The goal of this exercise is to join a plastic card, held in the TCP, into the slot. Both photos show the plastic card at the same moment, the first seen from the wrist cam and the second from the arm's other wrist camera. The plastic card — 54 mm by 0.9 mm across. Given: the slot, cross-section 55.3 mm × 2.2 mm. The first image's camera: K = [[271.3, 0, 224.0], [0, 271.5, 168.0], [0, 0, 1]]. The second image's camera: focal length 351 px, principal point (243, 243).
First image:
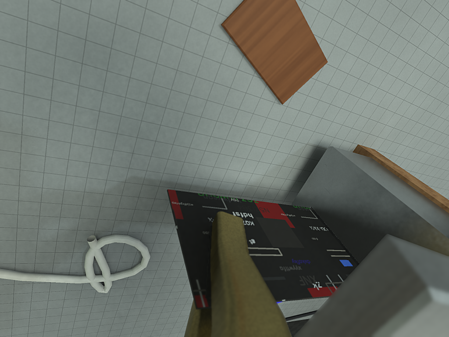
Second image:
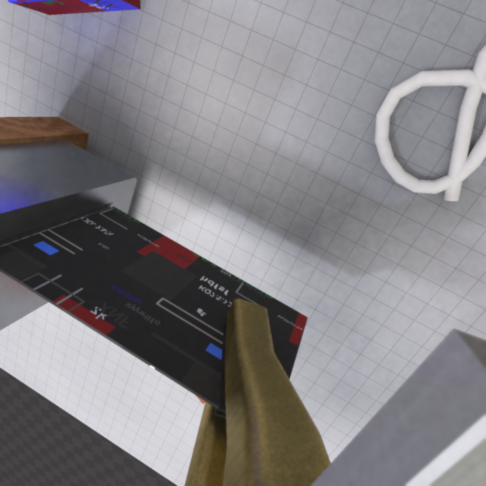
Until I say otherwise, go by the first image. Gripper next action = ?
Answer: It's lined up and straight, so push it straight in.
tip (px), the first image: (338, 243)
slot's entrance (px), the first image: (340, 244)
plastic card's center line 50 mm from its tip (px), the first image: (259, 240)
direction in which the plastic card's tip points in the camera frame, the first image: [0.87, 0.16, 0.47]
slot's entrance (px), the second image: (56, 224)
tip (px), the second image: (59, 226)
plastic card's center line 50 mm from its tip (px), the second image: (189, 303)
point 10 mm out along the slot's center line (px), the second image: (81, 238)
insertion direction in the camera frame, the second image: [-0.87, -0.48, 0.13]
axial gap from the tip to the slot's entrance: 1.1 mm
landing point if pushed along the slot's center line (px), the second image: (57, 224)
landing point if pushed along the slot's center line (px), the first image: (340, 243)

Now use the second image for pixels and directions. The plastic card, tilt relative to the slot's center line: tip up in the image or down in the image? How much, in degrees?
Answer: 0 deg
